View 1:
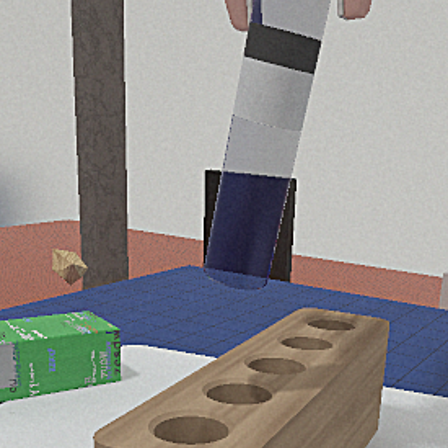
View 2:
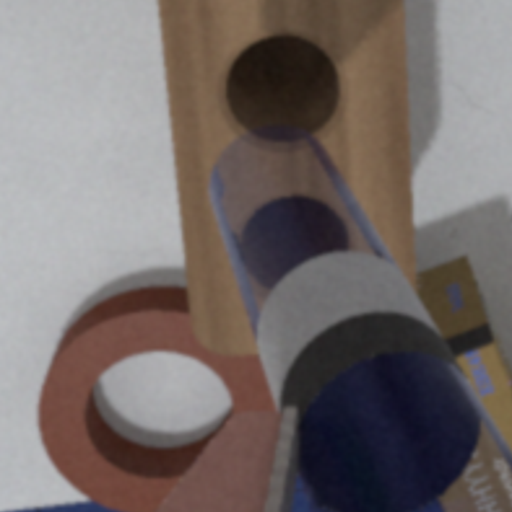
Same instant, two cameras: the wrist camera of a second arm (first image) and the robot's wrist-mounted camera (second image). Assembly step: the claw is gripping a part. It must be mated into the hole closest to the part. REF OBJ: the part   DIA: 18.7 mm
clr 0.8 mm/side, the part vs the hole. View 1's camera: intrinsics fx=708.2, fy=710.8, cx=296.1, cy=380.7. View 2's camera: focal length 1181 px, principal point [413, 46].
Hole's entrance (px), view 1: [239, 390]
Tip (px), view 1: [235, 279]
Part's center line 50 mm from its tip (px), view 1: [272, 98]
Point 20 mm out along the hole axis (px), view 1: [242, 328]
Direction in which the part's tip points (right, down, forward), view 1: [-0.23, 0.89, 0.40]
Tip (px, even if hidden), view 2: [271, 181]
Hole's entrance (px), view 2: [283, 91]
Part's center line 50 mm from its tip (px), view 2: [350, 352]
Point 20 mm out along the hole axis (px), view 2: [282, 131]
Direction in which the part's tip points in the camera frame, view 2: [-0.28, -0.27, 0.92]
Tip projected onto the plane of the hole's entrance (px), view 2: [274, 105]
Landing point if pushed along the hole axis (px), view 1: [231, 392]

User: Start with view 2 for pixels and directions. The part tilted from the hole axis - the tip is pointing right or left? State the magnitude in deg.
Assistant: Left, 11°

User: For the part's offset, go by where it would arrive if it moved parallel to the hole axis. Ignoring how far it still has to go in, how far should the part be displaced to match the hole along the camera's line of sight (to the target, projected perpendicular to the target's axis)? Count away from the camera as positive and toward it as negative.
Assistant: -3 mm

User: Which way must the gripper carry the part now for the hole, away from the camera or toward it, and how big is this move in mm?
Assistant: Toward the camera, 3 mm.

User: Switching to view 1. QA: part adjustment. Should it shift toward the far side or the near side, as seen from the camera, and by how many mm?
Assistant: Far side, 1 mm

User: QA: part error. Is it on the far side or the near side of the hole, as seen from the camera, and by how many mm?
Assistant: Near side, 1 mm
